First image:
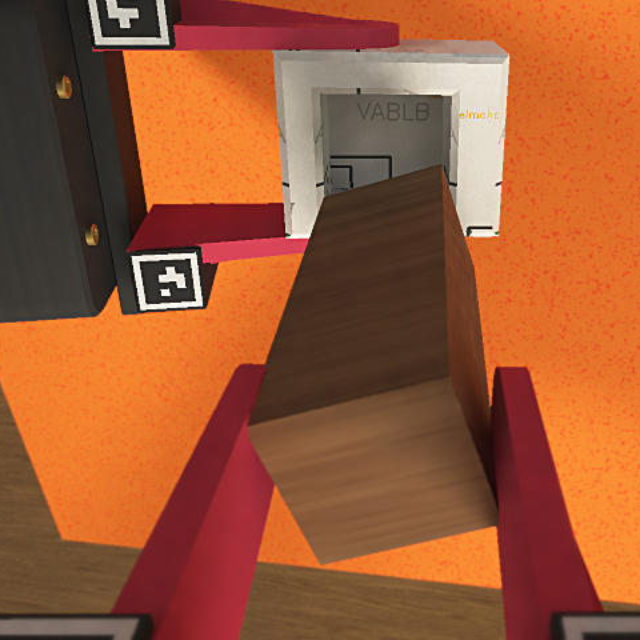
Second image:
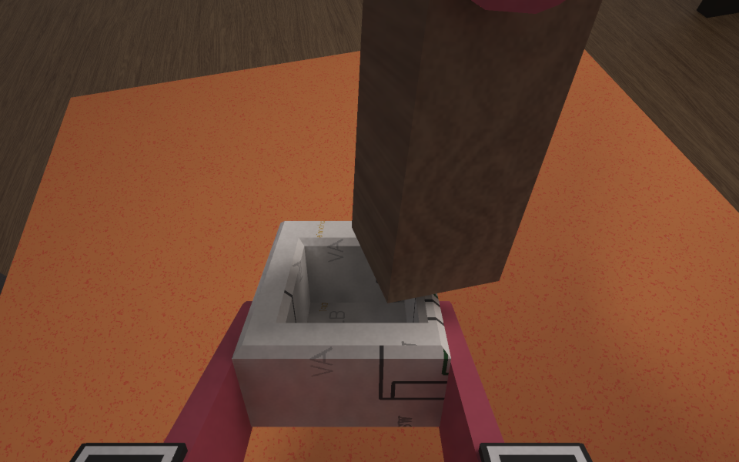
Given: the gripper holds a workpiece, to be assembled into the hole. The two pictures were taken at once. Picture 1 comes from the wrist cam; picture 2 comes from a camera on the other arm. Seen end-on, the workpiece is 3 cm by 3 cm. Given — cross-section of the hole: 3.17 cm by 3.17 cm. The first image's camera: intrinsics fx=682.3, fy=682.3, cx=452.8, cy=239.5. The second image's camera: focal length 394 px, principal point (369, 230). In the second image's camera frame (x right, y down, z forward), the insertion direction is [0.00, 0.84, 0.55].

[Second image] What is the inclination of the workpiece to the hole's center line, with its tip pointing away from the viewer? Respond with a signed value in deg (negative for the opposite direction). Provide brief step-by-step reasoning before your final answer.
If it were straight, the workpiece would be seen about 54° from end-on
It's seen about 51° from end-on
Its tail end leans 54 - 51 = 3° toward the viewer, so its tip points away from the viewer
Answer: 3
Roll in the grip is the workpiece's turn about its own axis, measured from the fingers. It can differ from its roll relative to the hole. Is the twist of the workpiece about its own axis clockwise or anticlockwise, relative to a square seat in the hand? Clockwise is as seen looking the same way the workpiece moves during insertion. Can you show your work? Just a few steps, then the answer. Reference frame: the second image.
Across its tip, its midline runs from (367, 261) to (469, 244)
Square in the fingers, that would run from (364, 249) to (475, 255)
So it's rolled about 18° anticlockwise
Answer: Anticlockwise
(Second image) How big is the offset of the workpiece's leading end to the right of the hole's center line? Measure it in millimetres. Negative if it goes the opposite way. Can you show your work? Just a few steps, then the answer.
Tip at (420, 252), hole at (354, 274)
Gap along the axis ≈ 4.7 mm
Pushed straight in, it lands at (419, 266)
Its miss has a component of 64.5 px to the right
Scale that way ≈ 3.68 px/mm
Offset = 64.5 / 3.68 = 17.5 mm
Answer: 17.5
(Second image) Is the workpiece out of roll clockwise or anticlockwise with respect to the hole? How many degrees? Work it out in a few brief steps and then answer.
Across its tip, its midline runs from (367, 261) to (469, 244)
Matched to the hole, that would run from (364, 249) to (475, 255)
So it's rolled about 18° anticlockwise
Answer: 18° anticlockwise
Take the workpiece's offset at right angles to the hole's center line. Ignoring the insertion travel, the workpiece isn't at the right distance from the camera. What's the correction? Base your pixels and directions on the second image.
Bring it closer to the camera.
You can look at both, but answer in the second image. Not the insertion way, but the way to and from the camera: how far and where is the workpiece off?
4.5 mm too far from the camera
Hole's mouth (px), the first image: (387, 160)
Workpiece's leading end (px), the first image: (401, 233)
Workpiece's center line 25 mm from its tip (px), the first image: (396, 284)
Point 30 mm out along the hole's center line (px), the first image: (388, 201)
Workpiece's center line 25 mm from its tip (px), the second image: (436, 169)
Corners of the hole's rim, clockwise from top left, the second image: (303, 241), (408, 241), (419, 317), (284, 317)
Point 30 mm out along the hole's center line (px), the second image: (351, 171)
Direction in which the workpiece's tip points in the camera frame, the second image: [-0.07, 0.80, 0.60]
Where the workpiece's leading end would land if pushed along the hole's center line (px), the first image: (400, 226)
